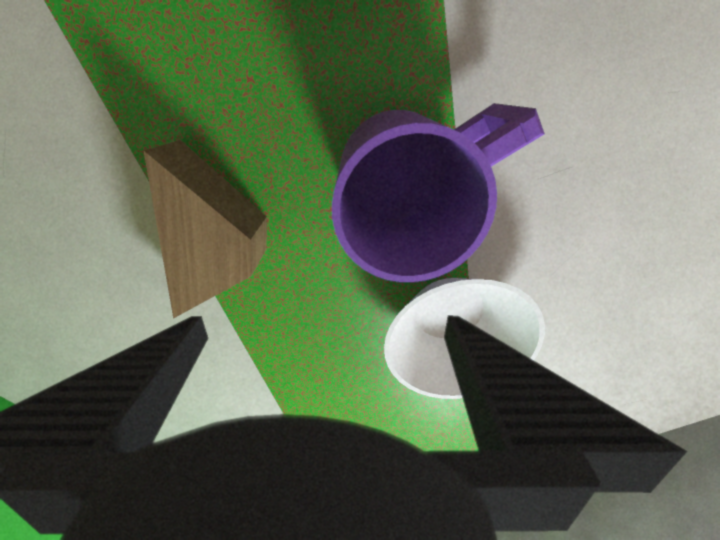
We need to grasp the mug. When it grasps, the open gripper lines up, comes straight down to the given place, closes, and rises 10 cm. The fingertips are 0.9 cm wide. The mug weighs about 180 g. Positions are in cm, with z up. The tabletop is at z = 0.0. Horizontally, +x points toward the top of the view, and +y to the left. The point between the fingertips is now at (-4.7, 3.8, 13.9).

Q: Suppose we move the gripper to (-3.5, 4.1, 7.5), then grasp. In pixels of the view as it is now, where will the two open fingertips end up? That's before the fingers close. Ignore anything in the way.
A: (252, 214) and (410, 214)

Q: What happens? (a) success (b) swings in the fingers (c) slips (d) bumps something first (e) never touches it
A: a

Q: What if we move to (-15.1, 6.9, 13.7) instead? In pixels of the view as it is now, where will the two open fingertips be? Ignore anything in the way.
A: (194, 494) and (349, 493)

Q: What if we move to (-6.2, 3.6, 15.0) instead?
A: (209, 387) and (453, 386)

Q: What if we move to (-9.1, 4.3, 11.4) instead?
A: (242, 366) and (407, 365)

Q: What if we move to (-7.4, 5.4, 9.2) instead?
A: (226, 304) and (380, 304)

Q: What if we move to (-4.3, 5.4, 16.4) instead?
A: (84, 385) and (403, 384)

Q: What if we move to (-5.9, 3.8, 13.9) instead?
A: (214, 356) and (440, 355)

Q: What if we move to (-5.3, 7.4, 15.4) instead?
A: (53, 379) and (323, 378)

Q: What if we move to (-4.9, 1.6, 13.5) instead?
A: (282, 322) and (510, 322)
